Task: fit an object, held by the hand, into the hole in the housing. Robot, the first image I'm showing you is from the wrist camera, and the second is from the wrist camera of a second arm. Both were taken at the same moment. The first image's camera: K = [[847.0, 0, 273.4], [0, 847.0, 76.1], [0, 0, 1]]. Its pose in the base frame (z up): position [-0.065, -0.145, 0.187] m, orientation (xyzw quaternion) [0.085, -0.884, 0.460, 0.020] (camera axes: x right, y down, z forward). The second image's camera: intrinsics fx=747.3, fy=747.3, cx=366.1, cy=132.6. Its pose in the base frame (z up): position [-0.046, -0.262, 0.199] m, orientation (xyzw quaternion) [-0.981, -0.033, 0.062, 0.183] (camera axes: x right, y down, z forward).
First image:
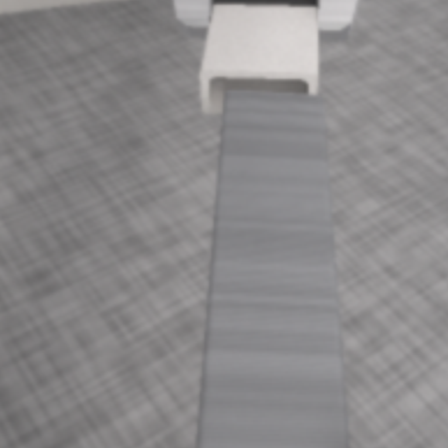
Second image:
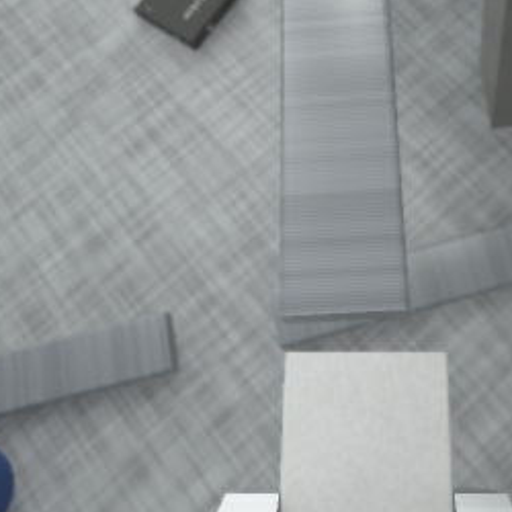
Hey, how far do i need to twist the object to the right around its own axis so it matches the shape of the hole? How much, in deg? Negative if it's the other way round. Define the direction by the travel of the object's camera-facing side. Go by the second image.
4
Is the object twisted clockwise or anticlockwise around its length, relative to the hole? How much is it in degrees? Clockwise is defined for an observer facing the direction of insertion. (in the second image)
Clockwise, 4°
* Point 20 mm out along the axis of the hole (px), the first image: [250, 179]
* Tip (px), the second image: [345, 316]
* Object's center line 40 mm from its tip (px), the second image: [336, 30]
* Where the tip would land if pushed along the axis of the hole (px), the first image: [274, 89]
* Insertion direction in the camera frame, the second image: [0.00, 0.92, -0.39]
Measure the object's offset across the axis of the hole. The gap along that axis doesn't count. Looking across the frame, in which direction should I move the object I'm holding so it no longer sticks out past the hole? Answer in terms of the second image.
To the right.
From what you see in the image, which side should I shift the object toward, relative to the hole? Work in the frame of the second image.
The right
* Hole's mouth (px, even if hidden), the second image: [366, 356]
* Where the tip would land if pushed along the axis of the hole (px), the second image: [345, 355]
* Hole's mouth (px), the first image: [258, 93]
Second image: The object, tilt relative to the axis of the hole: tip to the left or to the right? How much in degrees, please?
Right, 3°
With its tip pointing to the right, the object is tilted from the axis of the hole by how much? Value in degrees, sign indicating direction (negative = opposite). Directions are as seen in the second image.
3
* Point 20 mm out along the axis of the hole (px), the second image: [366, 197]
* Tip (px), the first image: [273, 106]
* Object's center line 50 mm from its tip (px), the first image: [272, 392]
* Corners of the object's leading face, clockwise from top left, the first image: [223, 89], [324, 95], [320, 123], [222, 118]
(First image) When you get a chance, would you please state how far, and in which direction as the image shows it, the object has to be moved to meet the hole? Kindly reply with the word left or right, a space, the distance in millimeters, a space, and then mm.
left 2.4 mm
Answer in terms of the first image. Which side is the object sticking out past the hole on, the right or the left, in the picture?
right
